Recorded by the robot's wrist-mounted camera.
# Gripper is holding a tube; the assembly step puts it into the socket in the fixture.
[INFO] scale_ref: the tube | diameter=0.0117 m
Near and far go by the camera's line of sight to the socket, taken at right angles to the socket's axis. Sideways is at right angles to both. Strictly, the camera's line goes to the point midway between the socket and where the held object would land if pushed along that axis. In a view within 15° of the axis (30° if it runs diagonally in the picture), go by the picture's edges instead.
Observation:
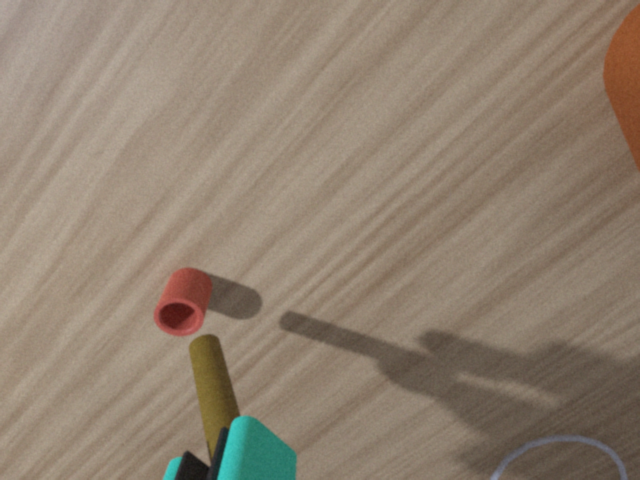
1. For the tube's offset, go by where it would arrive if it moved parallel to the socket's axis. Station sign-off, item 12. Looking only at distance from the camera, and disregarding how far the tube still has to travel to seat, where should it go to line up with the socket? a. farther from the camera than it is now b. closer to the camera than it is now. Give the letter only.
b

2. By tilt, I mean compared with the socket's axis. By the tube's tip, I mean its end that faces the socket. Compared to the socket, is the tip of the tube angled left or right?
Left.

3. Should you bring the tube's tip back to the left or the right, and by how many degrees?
The right, 20°

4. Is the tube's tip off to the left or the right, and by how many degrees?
The left, 20°

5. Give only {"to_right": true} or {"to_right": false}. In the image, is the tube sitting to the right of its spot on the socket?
{"to_right": true}

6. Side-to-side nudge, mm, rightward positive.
-12.2 mm
